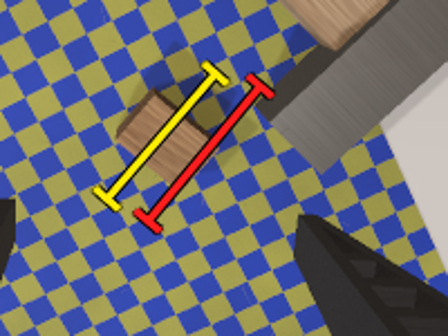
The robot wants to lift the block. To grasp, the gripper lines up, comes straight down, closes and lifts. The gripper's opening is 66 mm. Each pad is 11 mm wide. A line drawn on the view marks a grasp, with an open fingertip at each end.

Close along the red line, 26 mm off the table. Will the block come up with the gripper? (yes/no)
no
